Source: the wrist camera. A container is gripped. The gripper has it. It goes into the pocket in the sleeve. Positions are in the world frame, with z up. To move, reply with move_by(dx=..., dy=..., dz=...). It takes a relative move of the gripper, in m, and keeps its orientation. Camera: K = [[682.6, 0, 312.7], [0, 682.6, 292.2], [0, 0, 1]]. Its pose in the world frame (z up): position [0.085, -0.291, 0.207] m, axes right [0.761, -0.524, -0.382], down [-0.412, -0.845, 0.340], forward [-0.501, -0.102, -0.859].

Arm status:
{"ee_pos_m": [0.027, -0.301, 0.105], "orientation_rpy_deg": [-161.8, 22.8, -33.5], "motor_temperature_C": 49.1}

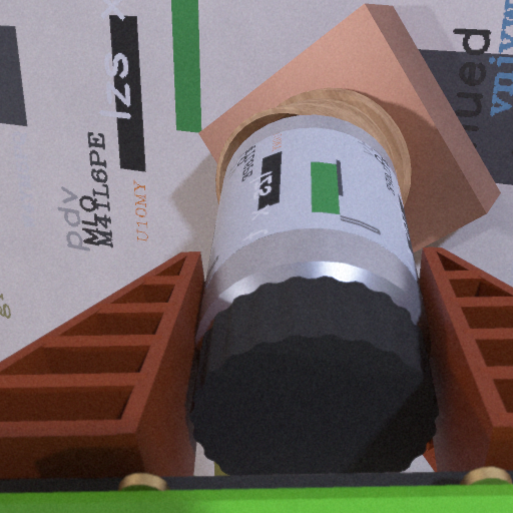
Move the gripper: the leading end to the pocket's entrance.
move_by(dx=-0.014, dy=0.003, dz=-0.018)

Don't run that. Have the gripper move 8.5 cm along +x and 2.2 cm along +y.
move_by(dx=0.085, dy=0.022, dz=0.000)
